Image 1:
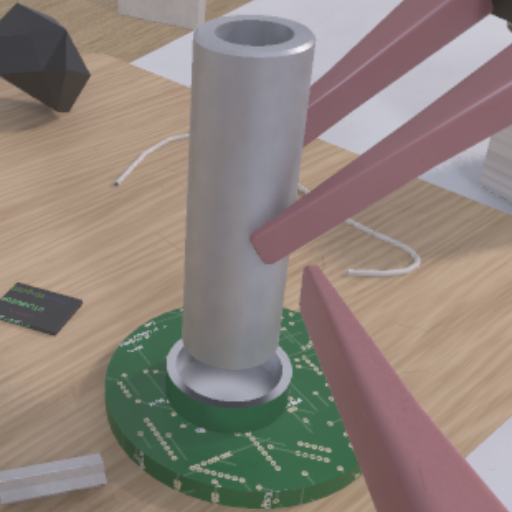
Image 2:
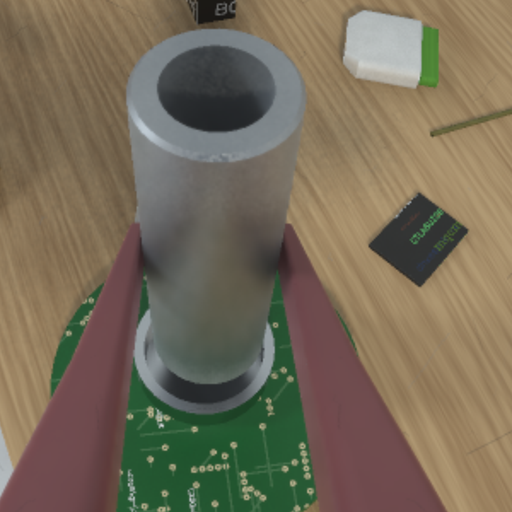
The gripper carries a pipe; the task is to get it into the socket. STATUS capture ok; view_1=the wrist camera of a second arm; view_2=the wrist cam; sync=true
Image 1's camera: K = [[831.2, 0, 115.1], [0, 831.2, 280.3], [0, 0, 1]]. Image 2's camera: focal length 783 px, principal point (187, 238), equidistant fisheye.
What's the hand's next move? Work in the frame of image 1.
It's lined up and straight, so push it straight in.
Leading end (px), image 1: (229, 338)
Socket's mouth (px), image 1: (228, 365)
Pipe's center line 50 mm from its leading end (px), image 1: (240, 209)
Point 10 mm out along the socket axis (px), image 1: (230, 342)
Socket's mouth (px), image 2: (204, 347)
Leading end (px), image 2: (208, 332)
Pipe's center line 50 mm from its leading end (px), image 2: (211, 243)
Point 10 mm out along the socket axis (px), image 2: (204, 333)
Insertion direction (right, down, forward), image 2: [0.01, 0.52, 0.86]
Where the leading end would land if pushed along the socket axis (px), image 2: (207, 347)
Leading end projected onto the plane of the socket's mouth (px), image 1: (227, 363)
